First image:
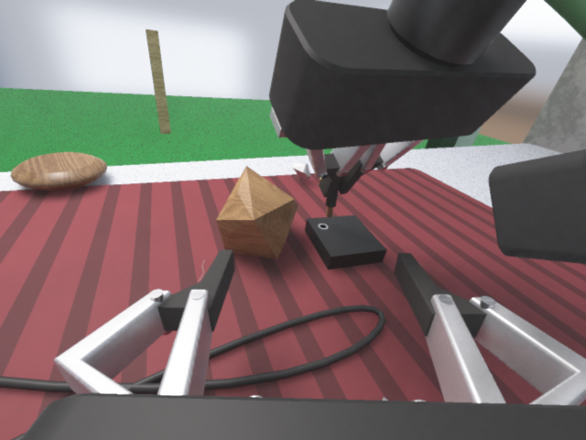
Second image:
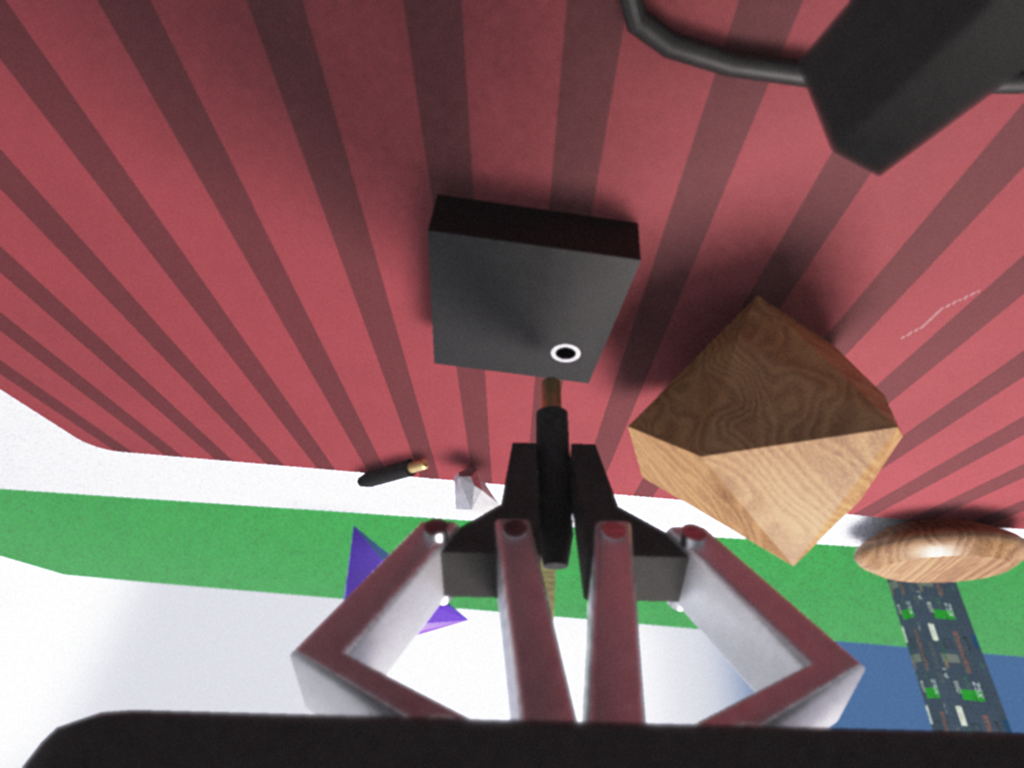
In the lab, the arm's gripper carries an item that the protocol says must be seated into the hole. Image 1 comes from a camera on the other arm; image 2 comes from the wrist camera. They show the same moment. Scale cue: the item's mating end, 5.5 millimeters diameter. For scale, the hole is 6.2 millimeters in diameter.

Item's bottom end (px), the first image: (328, 216)
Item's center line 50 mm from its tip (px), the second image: (555, 561)
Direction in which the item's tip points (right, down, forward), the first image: [-0.06, 0.83, 0.56]
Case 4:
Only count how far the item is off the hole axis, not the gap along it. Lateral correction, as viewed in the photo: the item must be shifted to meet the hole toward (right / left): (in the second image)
Right
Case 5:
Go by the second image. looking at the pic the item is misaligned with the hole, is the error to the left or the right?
to the left
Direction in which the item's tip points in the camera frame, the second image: [0.02, -0.83, 0.56]
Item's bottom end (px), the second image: (551, 380)
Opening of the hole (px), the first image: (323, 226)
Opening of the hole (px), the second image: (565, 353)
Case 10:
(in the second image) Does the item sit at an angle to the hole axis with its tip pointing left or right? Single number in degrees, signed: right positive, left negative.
-4
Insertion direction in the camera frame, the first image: [-0.11, 0.84, 0.53]
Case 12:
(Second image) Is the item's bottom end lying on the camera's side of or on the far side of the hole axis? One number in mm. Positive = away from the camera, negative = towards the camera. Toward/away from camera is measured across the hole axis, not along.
0
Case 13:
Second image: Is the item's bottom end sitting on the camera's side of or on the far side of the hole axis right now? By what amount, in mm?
0 mm
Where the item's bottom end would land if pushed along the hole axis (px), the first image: (326, 225)
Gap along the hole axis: 10 mm
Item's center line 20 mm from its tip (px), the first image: (332, 195)
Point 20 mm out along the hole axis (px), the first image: (327, 206)
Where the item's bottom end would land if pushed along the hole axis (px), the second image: (552, 353)
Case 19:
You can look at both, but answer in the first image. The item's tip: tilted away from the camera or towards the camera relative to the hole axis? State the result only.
Away
